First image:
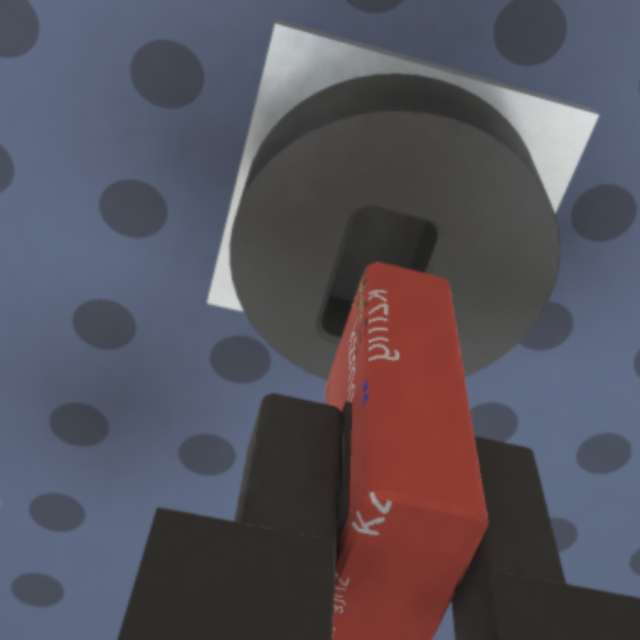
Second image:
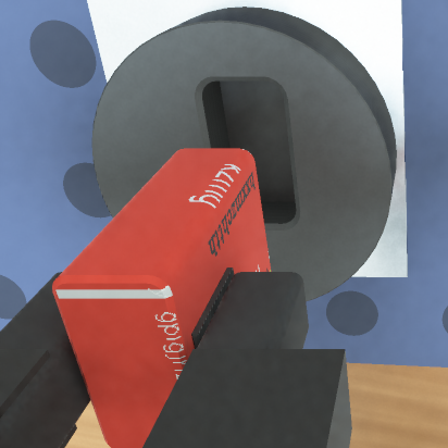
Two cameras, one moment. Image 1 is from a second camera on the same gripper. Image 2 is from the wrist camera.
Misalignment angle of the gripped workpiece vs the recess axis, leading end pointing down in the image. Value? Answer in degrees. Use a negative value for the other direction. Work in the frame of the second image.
-1
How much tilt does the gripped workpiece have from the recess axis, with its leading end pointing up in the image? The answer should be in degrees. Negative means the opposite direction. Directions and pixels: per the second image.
1
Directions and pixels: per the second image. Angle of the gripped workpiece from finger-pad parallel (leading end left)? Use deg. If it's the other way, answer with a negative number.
0
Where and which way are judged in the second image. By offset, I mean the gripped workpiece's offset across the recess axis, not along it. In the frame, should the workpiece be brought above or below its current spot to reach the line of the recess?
Above
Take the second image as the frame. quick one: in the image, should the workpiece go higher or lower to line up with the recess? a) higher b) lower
a
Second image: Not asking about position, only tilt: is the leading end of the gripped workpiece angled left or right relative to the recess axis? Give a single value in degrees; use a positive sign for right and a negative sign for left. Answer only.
0
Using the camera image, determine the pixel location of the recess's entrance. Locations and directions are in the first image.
x=378, y=283
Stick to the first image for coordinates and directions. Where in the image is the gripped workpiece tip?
x=385, y=338
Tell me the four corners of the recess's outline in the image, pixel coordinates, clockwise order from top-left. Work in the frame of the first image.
x=358, y=206, x=443, y=227, x=395, y=353, x=317, y=335
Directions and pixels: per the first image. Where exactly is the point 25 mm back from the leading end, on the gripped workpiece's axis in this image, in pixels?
x=388, y=424
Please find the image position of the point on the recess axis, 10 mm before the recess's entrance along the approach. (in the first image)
x=378, y=308
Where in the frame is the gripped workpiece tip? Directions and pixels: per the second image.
x=226, y=222
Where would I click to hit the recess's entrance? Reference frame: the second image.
x=249, y=158
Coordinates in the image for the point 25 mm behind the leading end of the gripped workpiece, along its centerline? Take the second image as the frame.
x=194, y=274
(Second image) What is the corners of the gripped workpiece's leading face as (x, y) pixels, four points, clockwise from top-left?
x=177, y=151, x=250, y=151, x=270, y=285, x=205, y=285
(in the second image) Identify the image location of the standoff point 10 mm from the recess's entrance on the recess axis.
x=240, y=170
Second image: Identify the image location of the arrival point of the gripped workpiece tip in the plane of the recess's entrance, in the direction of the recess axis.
x=254, y=179
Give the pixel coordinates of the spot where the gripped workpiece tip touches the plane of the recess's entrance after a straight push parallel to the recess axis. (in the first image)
x=383, y=263
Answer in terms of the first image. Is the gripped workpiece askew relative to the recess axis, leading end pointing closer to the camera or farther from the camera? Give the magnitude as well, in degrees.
1 degree farther
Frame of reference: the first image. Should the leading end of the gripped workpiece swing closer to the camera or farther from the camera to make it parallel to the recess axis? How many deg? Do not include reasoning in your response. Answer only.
1 degree closer
